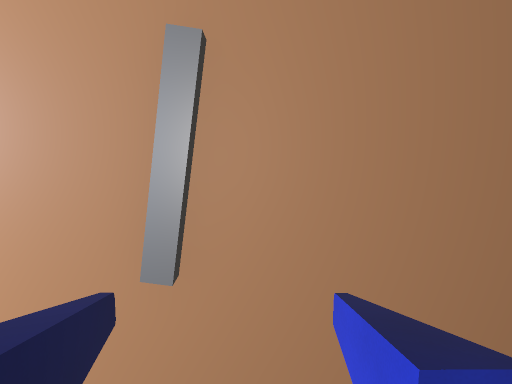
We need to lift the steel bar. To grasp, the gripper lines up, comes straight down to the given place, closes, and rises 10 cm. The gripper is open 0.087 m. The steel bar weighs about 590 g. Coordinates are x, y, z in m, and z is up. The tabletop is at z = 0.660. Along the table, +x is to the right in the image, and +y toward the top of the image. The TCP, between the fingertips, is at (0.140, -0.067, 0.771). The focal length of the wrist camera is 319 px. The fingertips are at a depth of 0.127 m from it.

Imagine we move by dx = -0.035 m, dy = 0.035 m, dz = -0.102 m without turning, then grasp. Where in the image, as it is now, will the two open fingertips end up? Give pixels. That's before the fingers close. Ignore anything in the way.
(124, 188) and (248, 189)

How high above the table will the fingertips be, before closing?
0.009 m

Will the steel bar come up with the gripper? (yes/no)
yes

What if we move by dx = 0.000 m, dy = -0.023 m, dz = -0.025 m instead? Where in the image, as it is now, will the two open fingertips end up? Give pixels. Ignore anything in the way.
(139, 326) and (319, 327)

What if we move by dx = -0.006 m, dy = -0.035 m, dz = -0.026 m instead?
(128, 349) and (304, 349)

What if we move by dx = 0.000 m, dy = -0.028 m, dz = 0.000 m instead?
(119, 371) and (331, 370)

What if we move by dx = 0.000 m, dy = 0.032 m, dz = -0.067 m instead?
(160, 200) and (306, 201)

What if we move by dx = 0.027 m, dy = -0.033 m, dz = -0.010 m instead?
(190, 366) and (385, 365)

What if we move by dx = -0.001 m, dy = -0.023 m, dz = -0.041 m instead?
(149, 310) and (311, 311)

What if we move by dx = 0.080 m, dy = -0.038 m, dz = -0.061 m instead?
(293, 316) and (435, 316)
